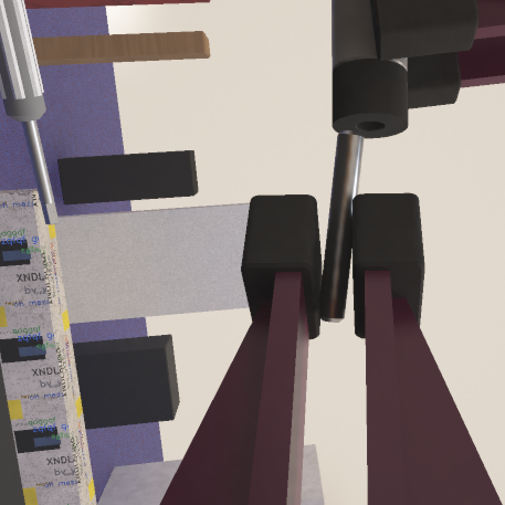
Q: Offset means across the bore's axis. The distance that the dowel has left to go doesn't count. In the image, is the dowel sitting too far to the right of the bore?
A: No

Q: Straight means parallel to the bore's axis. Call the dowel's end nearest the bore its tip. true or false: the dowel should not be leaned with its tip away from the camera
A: false

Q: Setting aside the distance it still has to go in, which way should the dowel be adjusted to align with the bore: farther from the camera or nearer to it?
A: Farther

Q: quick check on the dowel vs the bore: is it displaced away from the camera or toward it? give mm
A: toward the camera, 4 mm

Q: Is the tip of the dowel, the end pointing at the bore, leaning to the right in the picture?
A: Yes

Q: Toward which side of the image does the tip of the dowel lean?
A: Right
